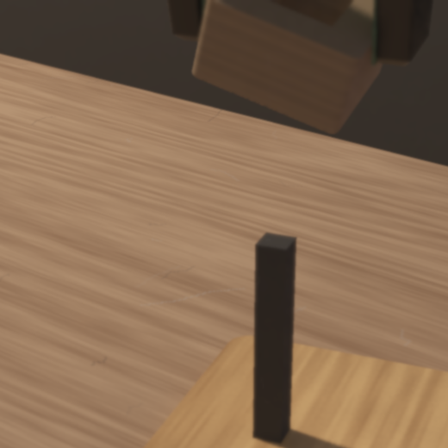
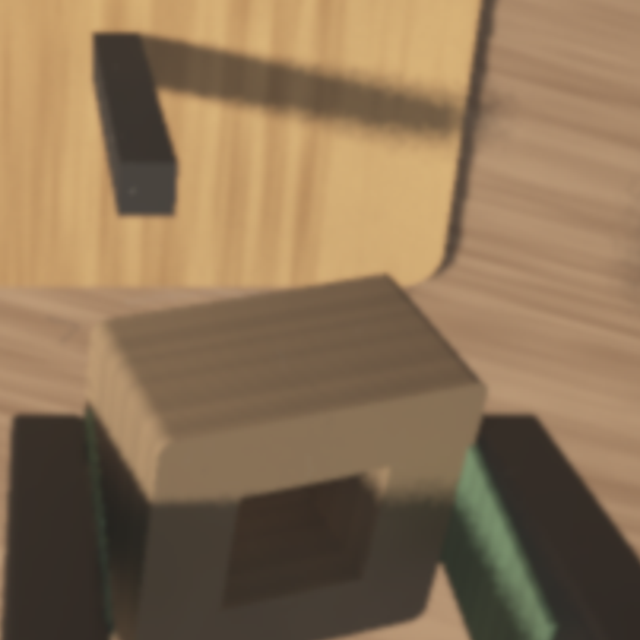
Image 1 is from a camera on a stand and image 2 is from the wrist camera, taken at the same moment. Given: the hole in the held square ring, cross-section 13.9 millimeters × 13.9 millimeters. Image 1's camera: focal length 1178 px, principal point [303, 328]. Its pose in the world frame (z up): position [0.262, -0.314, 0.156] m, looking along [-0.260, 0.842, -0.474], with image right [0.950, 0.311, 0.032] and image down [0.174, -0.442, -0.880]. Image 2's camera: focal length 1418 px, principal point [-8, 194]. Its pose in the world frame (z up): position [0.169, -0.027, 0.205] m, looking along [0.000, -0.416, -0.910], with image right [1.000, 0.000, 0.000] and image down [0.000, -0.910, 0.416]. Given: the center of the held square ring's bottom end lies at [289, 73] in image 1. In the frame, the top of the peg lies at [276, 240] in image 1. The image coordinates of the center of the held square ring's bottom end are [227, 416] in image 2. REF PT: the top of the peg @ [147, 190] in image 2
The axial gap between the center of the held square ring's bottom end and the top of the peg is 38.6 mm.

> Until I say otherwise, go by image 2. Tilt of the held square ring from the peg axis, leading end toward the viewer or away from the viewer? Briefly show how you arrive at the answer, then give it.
If it were straight, the held square ring would be seen about 35° from end-on
It's seen about 49° from end-on
Its rear end leans 49 - 35 = 14° away from the viewer, so its leading end points toward the viewer
So: Toward
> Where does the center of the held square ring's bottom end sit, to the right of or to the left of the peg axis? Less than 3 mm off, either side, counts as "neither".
neither
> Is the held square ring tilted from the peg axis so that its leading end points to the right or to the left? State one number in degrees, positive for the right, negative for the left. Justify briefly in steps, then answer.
Leading end at [227, 416]
10 mm back along its center line: [273, 491]
If it were straight, that would be at [245, 479]
The difference has a component of 25.2 px to the right
At about 11.35 px/mm, that's 25.2 / 11.35 = 2.2 mm
Its rear end leans asin(2.2 / 10) = 13° that way, so its leading end points to the left
So: -13
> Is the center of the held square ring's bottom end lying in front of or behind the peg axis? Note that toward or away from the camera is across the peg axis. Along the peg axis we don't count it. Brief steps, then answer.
Image 2: leading end at [227, 416], peg at [147, 190]
Image 1: leading end at [289, 73], peg at [276, 240]
Let g be the gap along the axis, d the offset away from image 2's camera, and s the offset to the right in image 2
s ≈ 2.2 mm
In image 2 it looks 22.7 mm out along the axis: 0.42 g + 0.91 d - 0.01 s = 22.7
In image 1 it looks 32.4 mm out along the axis: 0.91 g - 0.41 d - 0.02 s = 32.4
Solving: g = 38.8 mm, d = 7.0 mm
So: Behind
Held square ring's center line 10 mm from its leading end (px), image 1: [301, 27]
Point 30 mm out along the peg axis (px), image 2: [178, 315]
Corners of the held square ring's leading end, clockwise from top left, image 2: [90, 319], [394, 269], [343, 498], [72, 554]
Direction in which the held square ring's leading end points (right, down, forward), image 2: [-0.28, -0.54, 0.80]
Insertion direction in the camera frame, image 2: [0.00, -0.42, 0.91]
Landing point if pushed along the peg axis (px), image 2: [179, 236]
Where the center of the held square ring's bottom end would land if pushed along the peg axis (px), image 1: [284, 254]
